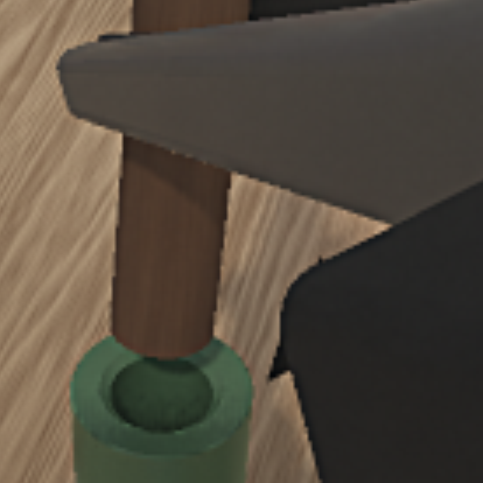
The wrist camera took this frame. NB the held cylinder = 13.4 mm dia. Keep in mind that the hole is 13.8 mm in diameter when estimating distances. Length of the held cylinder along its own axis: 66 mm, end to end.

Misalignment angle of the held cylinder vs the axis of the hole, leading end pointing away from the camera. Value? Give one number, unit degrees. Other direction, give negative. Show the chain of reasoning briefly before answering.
If it were straight, the held cylinder would be seen about 44° from end-on
It's seen about 56° from end-on
Its rear end leans 56 - 44 = 12° farther from the camera, so its leading end points closer to the camera
Answer: -12
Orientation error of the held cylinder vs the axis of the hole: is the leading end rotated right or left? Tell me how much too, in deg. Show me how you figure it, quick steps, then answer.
Leading end at (161, 327)
30 mm back along its center line: (180, 118)
If it were straight, that would be at (163, 145)
The difference has a component of 17.1 px right
At about 8.59 px/mm, that's 17.1 / 8.59 = 2.0 mm
Its rear end leans asin(2.0 / 30) = 4° that way, so its leading end points left
Answer: 4° left
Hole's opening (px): (161, 386)
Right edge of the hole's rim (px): (213, 387)
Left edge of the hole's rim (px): (109, 386)
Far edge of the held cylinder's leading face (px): (161, 299)
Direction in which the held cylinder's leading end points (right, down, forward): [-0.07, 0.92, 0.39]
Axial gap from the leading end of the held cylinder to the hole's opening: 9.8 mm
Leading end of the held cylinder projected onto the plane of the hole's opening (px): (160, 378)
